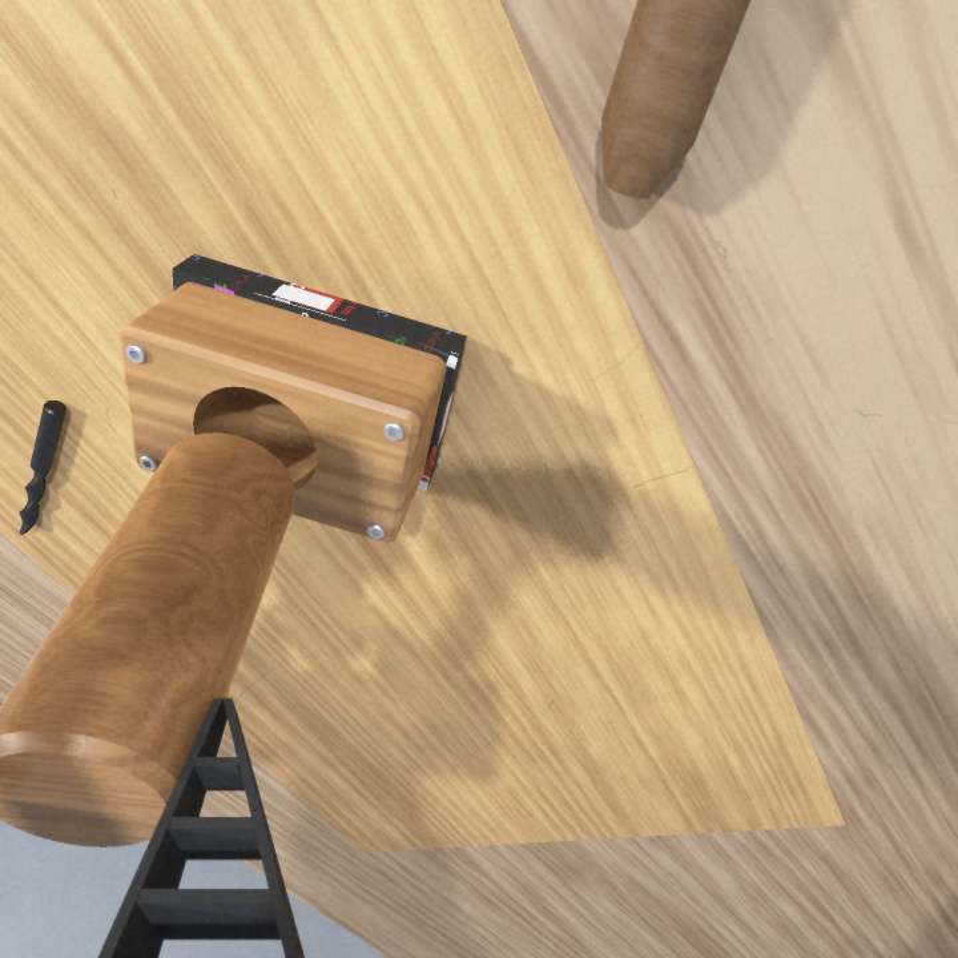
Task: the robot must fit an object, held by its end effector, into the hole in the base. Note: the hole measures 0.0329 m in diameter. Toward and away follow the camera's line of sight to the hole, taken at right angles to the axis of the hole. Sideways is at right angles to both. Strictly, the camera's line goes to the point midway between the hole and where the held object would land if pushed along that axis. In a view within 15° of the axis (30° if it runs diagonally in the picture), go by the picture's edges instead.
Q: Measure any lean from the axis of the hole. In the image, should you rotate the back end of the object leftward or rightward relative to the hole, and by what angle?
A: Leftward, 7°
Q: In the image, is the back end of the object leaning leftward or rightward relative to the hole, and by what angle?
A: Rightward, 7°
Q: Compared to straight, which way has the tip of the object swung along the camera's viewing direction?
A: Away from the camera
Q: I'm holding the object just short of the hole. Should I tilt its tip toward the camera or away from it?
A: Toward the camera.
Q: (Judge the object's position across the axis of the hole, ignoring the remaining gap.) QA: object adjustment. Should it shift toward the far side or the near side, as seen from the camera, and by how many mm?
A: Near side, 5 mm
